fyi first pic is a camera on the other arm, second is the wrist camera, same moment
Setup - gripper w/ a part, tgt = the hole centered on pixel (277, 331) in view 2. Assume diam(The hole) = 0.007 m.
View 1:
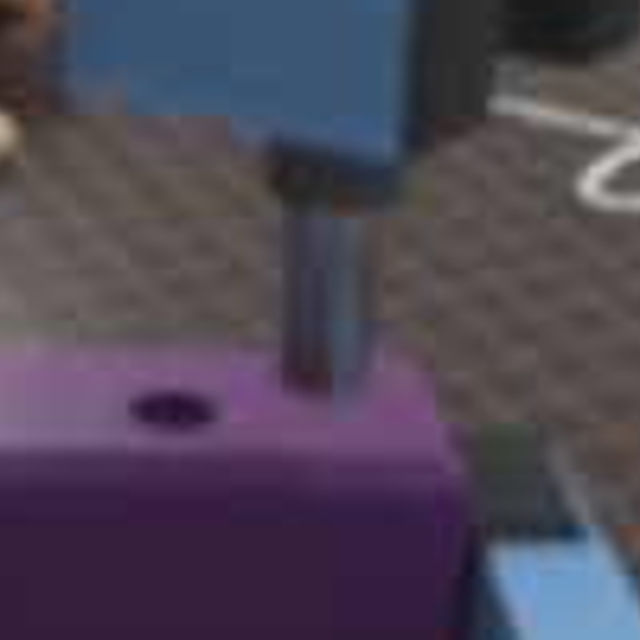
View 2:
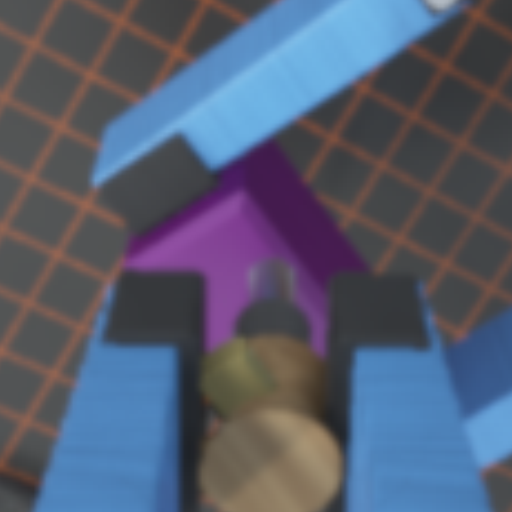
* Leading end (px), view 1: x=321, y=381
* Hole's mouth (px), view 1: x=173, y=409
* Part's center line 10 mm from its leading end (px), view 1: x=330, y=251
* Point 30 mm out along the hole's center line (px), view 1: x=188, y=21
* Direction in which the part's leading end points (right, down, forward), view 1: [-0.02, 0.94, 0.35]
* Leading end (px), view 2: x=272, y=277
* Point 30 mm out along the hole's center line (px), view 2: x=277, y=455
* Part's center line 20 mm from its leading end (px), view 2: x=271, y=354
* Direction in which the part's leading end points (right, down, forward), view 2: [-0.05, -0.38, 0.92]
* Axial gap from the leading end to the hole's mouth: 5.3 mm
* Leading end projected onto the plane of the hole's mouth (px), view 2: x=272, y=260
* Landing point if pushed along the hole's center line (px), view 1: x=316, y=448
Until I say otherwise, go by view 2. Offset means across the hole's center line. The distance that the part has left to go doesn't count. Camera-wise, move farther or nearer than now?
Farther
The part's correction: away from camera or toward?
Away from the camera.
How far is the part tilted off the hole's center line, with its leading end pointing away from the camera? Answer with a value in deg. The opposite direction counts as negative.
0.1
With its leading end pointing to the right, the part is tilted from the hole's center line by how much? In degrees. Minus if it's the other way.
0.0
